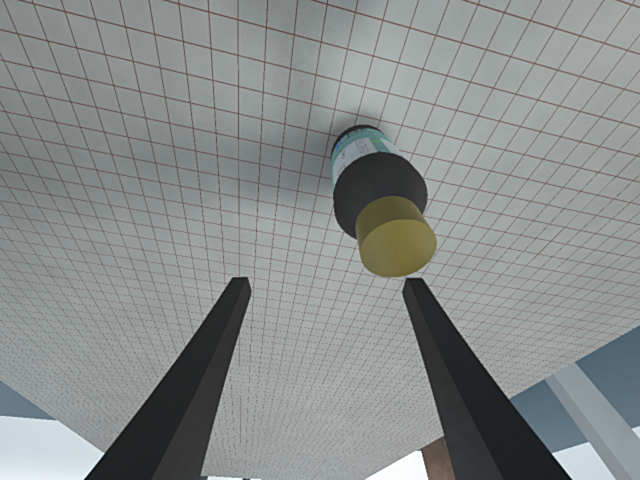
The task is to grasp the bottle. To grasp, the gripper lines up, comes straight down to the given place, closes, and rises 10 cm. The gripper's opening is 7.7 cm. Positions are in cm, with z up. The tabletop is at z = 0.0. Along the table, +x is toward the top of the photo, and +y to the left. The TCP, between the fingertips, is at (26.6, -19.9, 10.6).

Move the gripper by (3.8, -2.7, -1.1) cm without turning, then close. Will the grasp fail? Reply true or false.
false

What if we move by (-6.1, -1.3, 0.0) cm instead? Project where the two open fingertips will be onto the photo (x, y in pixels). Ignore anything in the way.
(286, 348) and (404, 349)

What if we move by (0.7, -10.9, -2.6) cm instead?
(450, 244) and (589, 243)
